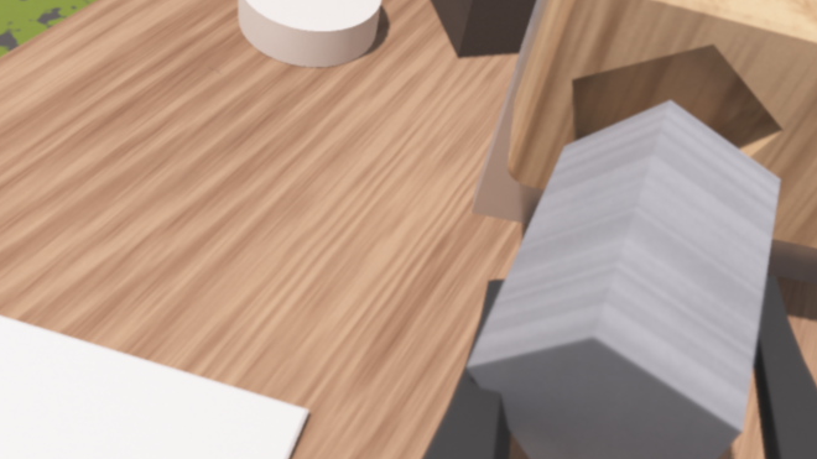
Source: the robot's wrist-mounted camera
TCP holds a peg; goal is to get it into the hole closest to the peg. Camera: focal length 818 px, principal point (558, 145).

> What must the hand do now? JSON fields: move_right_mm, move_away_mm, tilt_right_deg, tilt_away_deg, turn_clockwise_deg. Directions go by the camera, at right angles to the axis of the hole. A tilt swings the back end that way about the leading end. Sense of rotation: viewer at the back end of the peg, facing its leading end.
{"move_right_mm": 0.6, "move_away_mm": 1.3, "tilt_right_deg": 14, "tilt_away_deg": 5, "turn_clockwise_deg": 20}
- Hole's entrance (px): (666, 130)
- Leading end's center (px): (667, 187)
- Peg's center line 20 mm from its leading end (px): (641, 279)
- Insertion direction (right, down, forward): [0.04, -0.72, 0.70]
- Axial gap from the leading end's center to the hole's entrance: 0.0149 m
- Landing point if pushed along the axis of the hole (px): (663, 125)
